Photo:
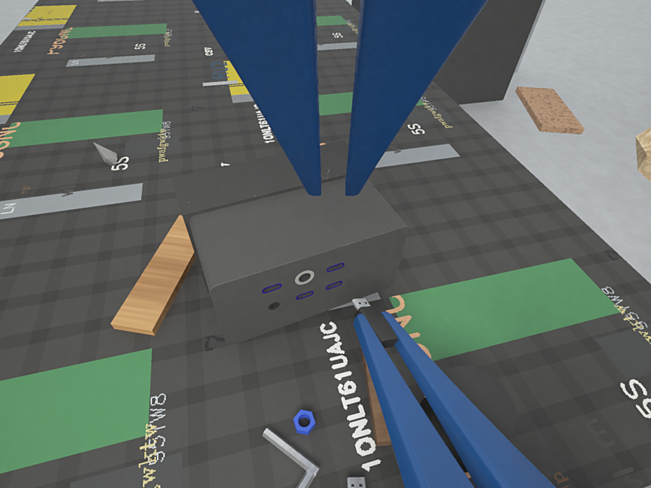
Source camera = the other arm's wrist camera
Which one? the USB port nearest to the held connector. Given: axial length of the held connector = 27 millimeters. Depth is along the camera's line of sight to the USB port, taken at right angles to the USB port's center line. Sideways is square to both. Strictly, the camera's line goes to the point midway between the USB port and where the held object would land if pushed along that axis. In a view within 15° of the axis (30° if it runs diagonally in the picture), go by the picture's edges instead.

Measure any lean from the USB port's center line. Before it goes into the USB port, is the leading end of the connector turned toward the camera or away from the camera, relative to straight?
away
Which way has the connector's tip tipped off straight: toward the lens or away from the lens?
Away from the lens, by 5°.
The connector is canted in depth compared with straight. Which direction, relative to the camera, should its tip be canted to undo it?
Toward the camera
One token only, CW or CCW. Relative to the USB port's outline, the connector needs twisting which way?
CCW
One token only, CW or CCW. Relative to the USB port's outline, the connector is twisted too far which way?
CW
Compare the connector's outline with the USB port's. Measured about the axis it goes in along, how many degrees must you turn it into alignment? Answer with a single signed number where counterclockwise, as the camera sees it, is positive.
+24 degrees
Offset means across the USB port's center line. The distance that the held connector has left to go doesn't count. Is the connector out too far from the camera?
No
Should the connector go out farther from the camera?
Yes
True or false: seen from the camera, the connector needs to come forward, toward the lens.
False
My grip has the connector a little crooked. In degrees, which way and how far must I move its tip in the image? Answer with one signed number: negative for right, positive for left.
-3°
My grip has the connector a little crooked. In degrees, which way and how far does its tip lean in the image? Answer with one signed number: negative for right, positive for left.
3°
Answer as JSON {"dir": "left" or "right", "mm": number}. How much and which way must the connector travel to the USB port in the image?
{"dir": "left", "mm": 1}
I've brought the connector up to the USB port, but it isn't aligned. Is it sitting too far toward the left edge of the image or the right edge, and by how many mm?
The right edge, 1 mm
